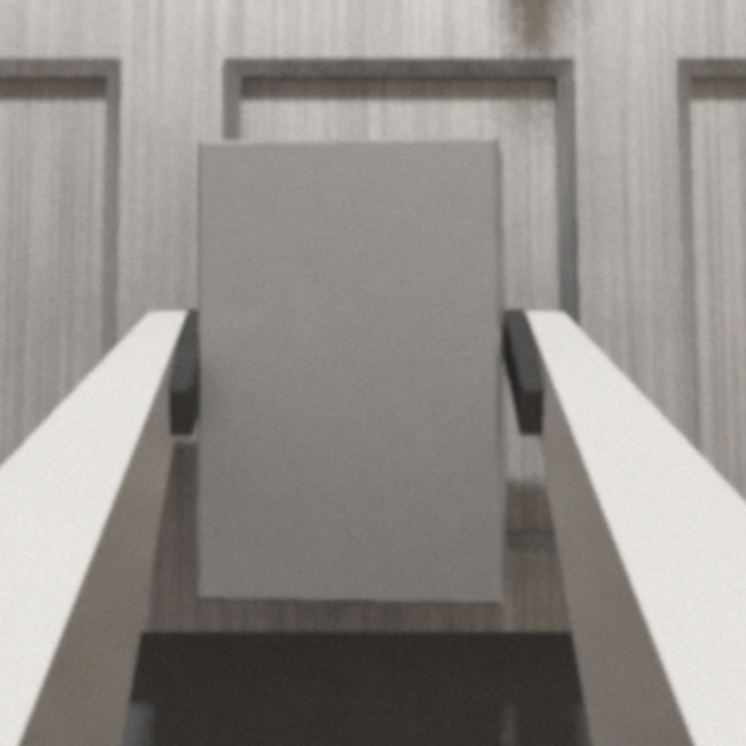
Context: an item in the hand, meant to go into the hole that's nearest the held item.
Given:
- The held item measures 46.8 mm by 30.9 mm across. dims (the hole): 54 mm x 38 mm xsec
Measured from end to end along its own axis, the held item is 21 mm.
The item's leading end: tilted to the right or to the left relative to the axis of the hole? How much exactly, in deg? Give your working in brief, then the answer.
Leading end at (368,363)
20 mm back along its center line: (347,368)
If it were straight, that would be at (369,355)
The difference has a component of 22.0 px to the left
At about 9.85 px/mm, that's 22.0 / 9.85 = 2.2 mm
Its upper end leans asin(2.2 / 20) = 6° that way, so its leading end points to the right
Final answer: 6 degrees right
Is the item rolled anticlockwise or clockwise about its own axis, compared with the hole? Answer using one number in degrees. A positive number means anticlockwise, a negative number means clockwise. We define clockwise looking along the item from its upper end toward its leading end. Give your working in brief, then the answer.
Across its leading end, its midline runs from (367,157) to (369,571)
Matched to the hole, that would run from (367,157) to (369,571)
So it's rolled about 0°
Final answer: 0
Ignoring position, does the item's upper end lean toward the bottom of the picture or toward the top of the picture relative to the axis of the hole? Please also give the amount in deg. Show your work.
Leading end at (368,363)
20 mm back along its center line: (347,368)
If it were straight, that would be at (369,355)
The difference has a component of 12.8 px toward the bottom of the picture
At about 9.89 px/mm, that's 12.8 / 9.89 = 1.3 mm
Its upper end leans asin(1.3 / 20) = 4° that way, so its leading end points toward the top of the picture
Final answer: 4 degrees down
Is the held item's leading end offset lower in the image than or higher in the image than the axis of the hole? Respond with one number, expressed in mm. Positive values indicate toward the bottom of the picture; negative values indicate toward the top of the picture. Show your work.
Leading end at (368,363), hole at (399,300)
Gap along the axis ≈ 4.9 mm
Pushed straight in, it lands at (368,364)
Its miss has a component of 64.3 px toward the bottom of the picture
Scale that way ≈ 8.58 px/mm
Offset = 64.3 / 8.58 = 7.5 mm
Final answer: 7.5
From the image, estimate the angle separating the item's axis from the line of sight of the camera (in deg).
6
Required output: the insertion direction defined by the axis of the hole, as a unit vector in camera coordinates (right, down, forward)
[0.00, 0.13, 0.99]
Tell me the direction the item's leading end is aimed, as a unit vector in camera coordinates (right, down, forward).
[0.11, 0.06, 0.99]
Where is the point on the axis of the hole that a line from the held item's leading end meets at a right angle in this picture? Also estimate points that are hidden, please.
(400,297)
